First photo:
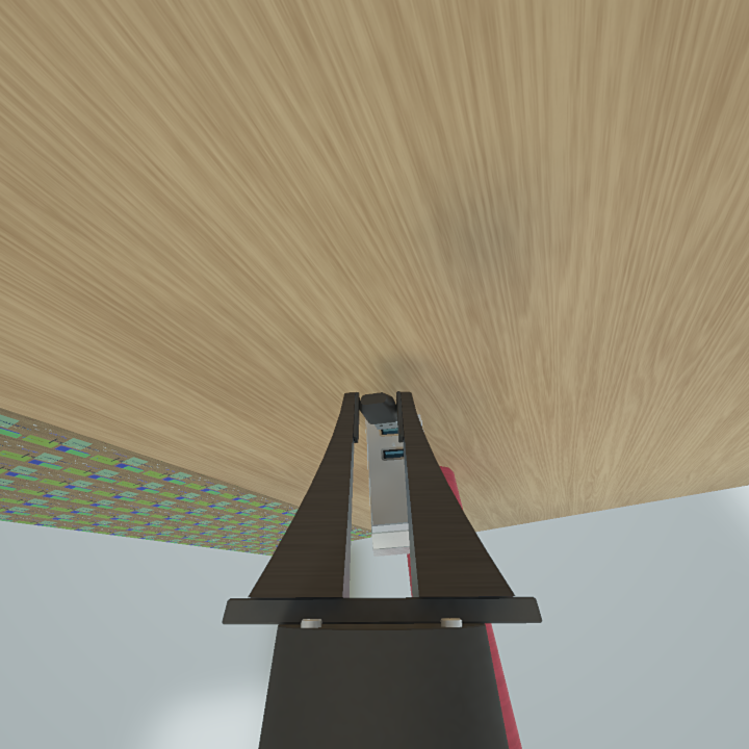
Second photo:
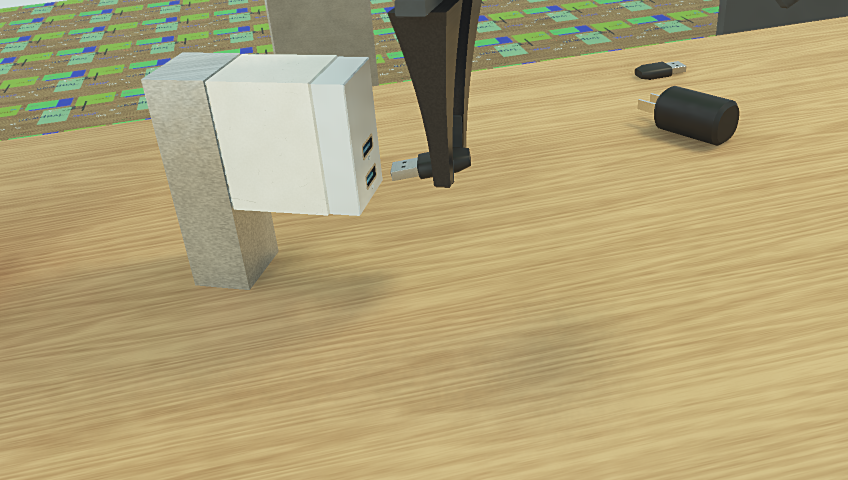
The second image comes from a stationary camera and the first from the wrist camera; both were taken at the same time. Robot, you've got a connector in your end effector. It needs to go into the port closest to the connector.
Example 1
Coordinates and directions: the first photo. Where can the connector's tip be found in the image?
(387, 424)
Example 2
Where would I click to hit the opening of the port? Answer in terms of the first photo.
(391, 430)
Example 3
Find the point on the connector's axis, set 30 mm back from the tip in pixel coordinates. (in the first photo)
(375, 402)
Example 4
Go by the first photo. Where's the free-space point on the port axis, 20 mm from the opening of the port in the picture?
(392, 411)
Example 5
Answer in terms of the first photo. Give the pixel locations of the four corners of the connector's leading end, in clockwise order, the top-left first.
(377, 422), (398, 419), (398, 427), (377, 429)
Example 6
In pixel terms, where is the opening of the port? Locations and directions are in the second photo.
(371, 176)
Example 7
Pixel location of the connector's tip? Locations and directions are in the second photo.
(392, 171)
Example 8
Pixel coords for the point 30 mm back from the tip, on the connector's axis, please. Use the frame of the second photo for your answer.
(459, 158)
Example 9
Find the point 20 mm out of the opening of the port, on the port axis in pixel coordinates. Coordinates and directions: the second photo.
(415, 178)
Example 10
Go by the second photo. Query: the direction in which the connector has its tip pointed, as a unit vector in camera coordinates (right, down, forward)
[-0.98, 0.17, 0.13]
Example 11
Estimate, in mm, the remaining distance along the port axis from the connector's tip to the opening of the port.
9.2 mm
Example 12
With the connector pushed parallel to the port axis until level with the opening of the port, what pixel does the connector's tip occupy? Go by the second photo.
(372, 170)
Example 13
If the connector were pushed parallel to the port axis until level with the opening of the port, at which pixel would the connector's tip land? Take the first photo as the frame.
(387, 432)
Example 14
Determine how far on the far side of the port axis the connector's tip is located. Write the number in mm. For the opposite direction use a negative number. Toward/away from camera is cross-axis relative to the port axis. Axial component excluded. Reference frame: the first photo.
-1.8
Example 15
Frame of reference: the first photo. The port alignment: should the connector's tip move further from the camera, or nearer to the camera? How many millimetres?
further, 1.8 mm
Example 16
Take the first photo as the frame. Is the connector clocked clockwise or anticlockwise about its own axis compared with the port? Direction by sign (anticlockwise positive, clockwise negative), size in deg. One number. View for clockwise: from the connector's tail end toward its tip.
-3.8
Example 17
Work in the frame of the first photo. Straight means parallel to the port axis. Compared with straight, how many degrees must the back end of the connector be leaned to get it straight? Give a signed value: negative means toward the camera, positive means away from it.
+10.4°
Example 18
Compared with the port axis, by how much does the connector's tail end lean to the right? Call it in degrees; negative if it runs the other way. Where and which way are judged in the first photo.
-11.5
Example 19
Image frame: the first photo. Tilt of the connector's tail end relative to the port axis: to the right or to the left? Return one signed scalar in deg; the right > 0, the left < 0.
-11.5
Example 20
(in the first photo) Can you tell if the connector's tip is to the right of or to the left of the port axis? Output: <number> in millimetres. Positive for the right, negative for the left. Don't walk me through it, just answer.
-2.3
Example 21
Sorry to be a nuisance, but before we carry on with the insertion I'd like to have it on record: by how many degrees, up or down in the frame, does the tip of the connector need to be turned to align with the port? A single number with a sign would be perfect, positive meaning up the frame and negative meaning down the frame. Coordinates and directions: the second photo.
+13.4°
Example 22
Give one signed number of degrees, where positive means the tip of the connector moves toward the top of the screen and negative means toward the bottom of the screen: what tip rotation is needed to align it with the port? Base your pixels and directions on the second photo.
13.4
